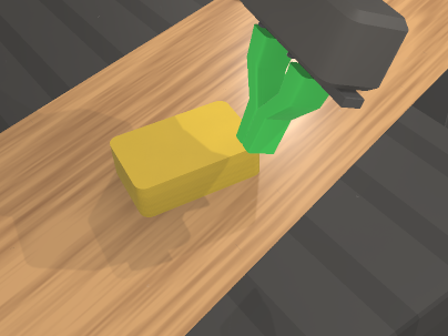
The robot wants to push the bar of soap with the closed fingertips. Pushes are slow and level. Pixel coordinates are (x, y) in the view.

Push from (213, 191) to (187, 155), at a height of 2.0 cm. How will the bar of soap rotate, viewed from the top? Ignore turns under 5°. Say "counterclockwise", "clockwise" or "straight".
straight
